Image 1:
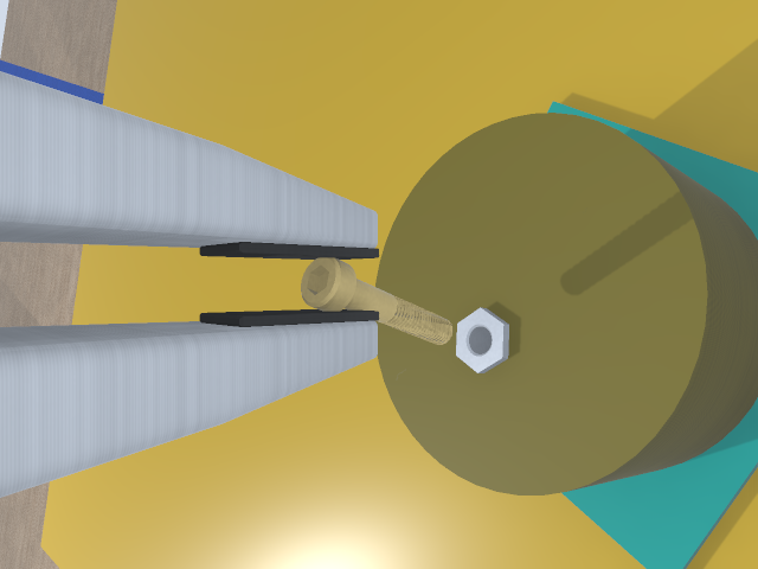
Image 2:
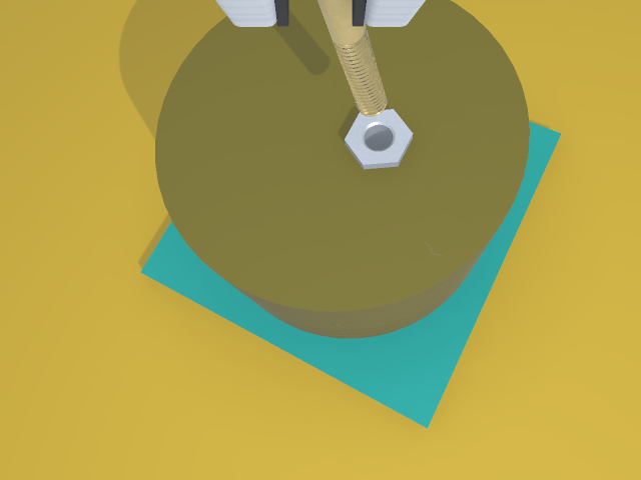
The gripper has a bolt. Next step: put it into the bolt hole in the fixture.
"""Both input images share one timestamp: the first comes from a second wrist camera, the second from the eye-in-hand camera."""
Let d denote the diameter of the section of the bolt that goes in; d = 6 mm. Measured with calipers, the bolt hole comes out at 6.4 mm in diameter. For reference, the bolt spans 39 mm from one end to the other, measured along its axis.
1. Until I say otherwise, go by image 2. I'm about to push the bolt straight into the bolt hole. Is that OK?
No. Tilt the bolt's back end 10 degrees to the right and 5 degrees nearer to the camera, pivoting on its tip. Shift the bolt 1 mm to the right. Then slide it straight in.
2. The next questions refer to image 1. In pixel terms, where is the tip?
(442, 331)
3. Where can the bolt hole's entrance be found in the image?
(479, 340)
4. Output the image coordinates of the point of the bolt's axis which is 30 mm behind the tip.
(351, 293)
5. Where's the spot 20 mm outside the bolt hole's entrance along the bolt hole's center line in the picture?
(421, 334)
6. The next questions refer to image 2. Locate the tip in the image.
(372, 104)
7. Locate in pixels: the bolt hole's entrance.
(378, 136)
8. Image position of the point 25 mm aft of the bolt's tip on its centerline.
(340, 8)
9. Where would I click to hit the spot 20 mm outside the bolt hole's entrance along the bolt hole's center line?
(377, 84)
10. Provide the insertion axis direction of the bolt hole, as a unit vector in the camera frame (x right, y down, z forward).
[0.12, 0.29, 0.95]
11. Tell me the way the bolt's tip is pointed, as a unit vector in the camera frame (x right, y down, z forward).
[0.28, 0.37, 0.89]
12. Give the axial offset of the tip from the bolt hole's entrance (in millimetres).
13 mm
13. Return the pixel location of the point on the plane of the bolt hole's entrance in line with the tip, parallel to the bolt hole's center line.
(373, 137)
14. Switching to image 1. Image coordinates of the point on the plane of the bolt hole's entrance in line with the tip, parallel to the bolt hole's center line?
(478, 335)
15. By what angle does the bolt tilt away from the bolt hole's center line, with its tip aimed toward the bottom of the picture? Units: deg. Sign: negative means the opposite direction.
10
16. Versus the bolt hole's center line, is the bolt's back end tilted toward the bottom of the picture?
No
